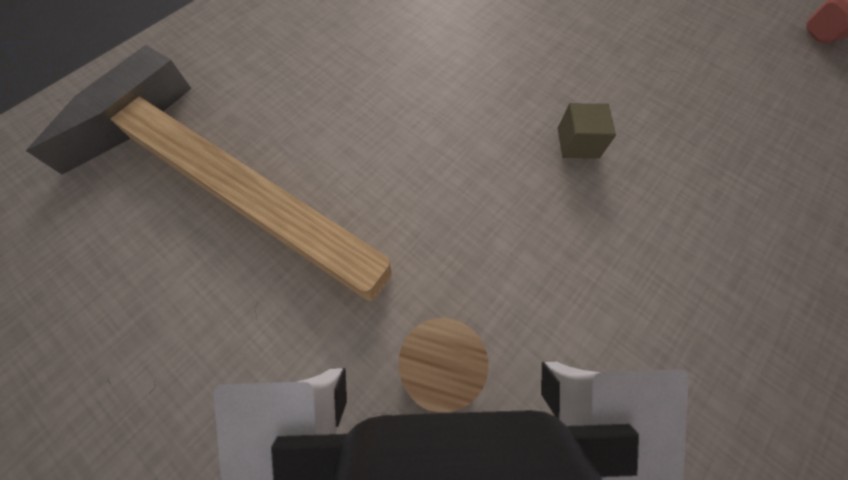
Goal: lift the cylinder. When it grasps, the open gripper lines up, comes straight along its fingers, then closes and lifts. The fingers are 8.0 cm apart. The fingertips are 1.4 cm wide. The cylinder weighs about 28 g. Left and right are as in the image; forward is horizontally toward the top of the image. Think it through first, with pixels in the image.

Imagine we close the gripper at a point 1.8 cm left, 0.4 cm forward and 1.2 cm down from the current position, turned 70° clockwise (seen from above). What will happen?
Open fingertips: [371, 291] and [435, 470]
Their height above the table: 2.7 cm
Way in: clear.
The fingers overlap it by 1.4 cm from their tips.
They only catch its edge, so the first finger pushes it aside.
Answer: A finger catches its edge, and pushes it aside.
